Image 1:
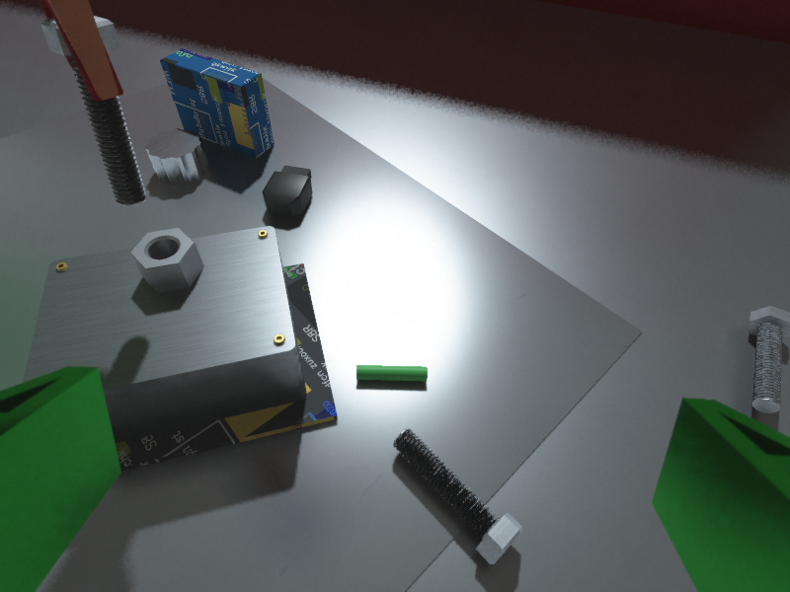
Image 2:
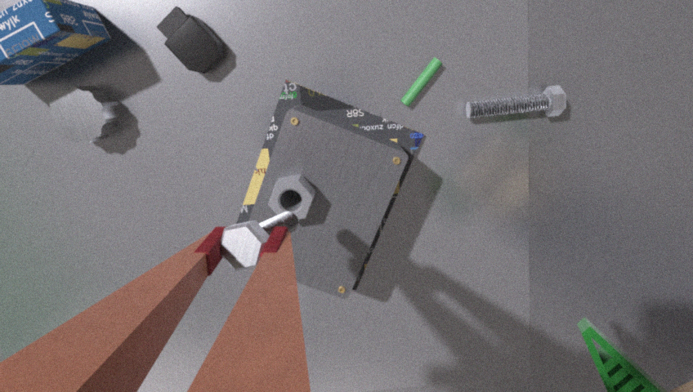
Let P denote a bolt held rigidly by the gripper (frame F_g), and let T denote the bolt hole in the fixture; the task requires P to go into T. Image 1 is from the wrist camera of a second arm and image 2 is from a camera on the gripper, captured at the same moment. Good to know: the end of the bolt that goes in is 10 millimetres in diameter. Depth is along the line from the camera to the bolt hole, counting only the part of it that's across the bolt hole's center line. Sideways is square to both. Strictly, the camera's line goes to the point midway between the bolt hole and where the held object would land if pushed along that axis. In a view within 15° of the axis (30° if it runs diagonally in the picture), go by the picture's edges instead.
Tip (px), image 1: (132, 199)
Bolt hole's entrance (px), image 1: (162, 247)
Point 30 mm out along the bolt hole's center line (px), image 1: (133, 185)
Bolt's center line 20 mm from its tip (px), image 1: (114, 143)
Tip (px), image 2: (288, 221)
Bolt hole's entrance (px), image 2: (290, 201)
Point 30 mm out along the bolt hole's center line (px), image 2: (282, 219)
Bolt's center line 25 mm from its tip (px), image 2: (270, 231)
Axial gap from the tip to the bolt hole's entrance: 26 mm
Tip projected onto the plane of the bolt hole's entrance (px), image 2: (295, 205)
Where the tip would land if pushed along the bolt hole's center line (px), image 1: (158, 253)

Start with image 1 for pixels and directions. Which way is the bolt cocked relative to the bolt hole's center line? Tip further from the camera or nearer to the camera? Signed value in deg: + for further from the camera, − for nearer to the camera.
-11

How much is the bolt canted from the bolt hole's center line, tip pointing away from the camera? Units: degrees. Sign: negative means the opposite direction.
-11

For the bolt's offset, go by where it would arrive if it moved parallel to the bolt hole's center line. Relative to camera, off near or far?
Near

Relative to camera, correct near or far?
Far

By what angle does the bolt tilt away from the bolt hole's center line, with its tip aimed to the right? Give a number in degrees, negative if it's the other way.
-8

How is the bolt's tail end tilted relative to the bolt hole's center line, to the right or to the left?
Right

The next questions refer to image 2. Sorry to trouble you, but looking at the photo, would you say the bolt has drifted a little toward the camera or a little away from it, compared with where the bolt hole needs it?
away

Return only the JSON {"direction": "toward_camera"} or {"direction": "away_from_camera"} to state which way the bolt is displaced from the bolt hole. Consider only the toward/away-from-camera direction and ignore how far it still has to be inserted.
{"direction": "away_from_camera"}
